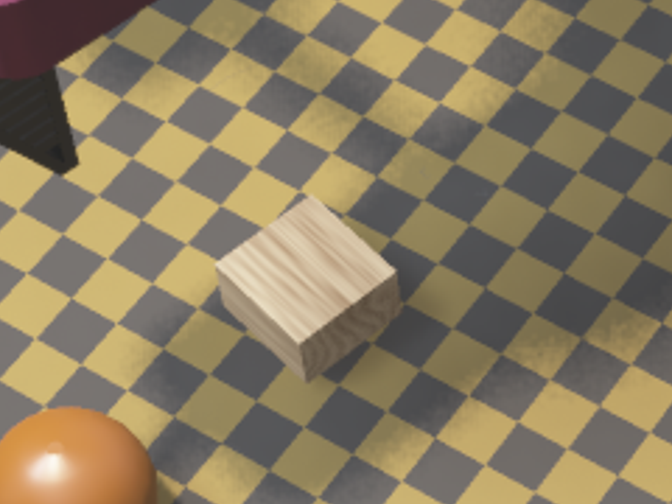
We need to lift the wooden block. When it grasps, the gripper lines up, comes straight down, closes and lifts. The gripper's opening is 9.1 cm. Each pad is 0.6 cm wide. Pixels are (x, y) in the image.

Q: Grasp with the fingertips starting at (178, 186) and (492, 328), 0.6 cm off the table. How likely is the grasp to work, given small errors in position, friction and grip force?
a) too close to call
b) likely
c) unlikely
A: a
